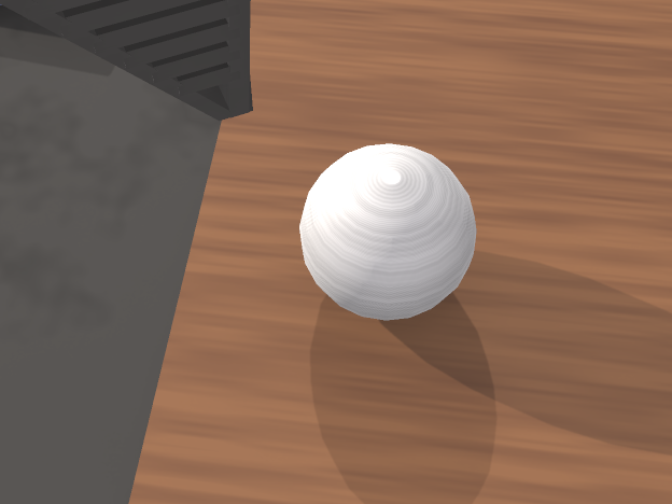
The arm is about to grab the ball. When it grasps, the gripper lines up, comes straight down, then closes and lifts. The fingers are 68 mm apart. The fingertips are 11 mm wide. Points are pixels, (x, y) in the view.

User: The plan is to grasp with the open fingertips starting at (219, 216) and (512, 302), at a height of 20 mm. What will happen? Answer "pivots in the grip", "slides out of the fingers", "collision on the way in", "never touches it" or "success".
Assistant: success
